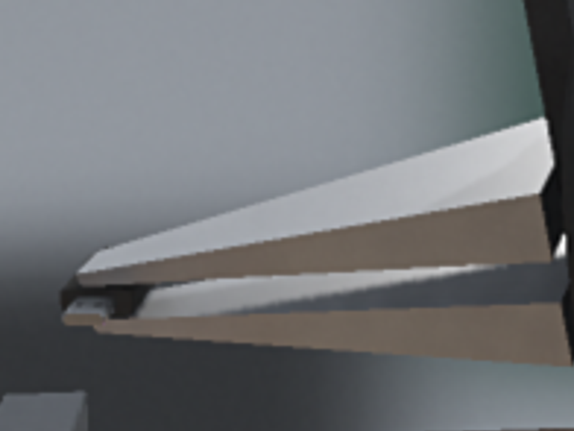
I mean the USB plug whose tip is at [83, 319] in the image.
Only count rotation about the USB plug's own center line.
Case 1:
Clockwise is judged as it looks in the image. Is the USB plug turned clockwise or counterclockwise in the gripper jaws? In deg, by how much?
9 degrees clockwise
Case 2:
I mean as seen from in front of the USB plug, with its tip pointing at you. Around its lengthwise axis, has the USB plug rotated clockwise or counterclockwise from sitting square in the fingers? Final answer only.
clockwise
